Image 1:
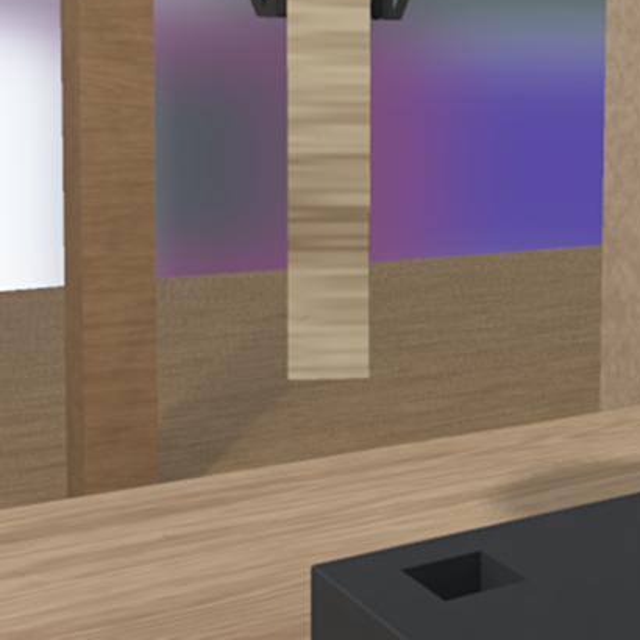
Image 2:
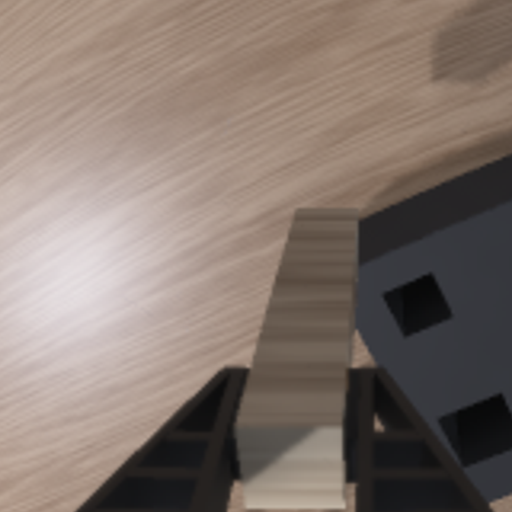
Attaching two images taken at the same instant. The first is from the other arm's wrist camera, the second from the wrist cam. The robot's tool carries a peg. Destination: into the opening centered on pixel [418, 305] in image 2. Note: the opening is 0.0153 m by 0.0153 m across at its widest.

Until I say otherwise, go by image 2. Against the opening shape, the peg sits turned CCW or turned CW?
CW
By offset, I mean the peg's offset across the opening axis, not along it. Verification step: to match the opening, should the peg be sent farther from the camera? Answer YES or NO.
YES
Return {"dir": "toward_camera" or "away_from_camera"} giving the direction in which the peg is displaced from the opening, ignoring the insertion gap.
{"dir": "toward_camera"}
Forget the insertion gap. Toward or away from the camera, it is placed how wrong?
Too much toward the camera
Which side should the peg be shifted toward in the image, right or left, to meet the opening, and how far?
Right, 23 mm
